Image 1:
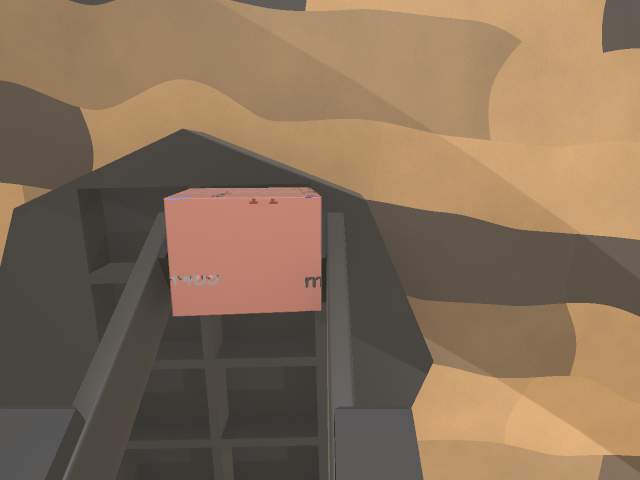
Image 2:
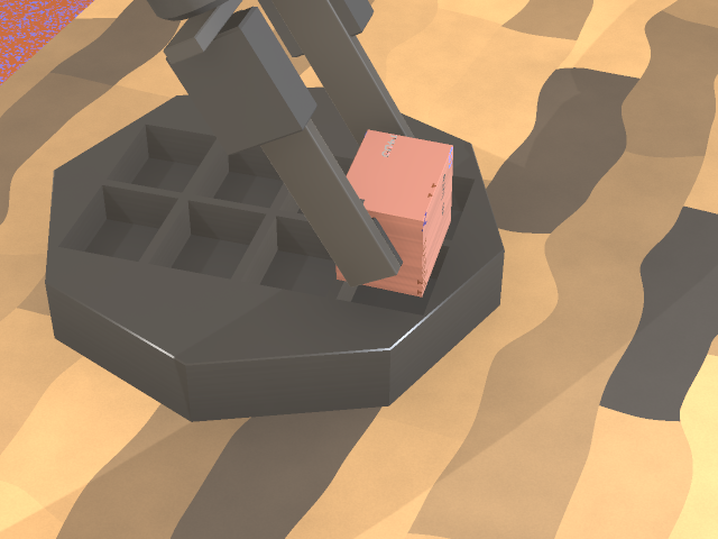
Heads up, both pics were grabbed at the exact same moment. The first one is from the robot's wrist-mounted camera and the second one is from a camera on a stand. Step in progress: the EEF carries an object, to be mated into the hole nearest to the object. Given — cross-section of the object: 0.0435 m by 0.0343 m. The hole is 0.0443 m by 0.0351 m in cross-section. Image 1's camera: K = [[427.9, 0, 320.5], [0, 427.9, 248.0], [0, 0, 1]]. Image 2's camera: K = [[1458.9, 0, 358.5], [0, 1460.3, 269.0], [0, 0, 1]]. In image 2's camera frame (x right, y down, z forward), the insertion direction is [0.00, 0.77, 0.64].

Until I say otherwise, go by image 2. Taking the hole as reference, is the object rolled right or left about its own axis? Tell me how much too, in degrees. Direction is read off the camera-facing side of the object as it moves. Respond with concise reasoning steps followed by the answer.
Across its leading end, its midline runs from [353, 241] to [436, 258]
Matched to the hole, that would run from [352, 242] to [436, 258]
So it's rolled about 1° left
Answer: left, 1 degree
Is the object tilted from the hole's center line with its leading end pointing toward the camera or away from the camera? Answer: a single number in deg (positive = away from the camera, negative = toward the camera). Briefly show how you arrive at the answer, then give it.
Leading end at [394, 250]
30 mm back along its center line: [394, 194]
If it were straight, that would be at [396, 188]
The difference has a component of 5.1 px toward the camera
At about 1.56 px/mm, that's 5.1 / 1.56 = 3.3 mm
Its rear end leans asin(3.3 / 30) = 6° that way, so its leading end points away from the camera
Answer: 6
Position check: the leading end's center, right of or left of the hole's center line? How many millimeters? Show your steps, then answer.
Leading end at [394, 250], hole at [394, 272]
Gap along the axis ≈ 11.1 mm
Pushed straight in, it lands at [394, 271]
Its miss has a component of 0.1 px right
Scale that way ≈ 2.5 px/mm
Offset = 0.1 / 2.5 = 0.0 mm
Answer: 0.0 mm
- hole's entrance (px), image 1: [257, 228]
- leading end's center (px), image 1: [252, 233]
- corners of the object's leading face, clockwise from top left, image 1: [190, 188], [309, 187], [310, 275], [196, 278]
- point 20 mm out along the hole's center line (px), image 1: [249, 237]
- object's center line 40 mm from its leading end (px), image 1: [246, 256]
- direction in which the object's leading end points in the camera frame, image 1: [-0.11, -0.20, 0.97]
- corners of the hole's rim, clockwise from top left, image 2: [366, 231], [449, 246], [423, 315], [336, 299]
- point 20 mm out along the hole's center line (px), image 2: [395, 232]
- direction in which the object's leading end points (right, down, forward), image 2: [0.02, 0.70, 0.72]
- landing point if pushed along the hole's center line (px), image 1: [256, 228]
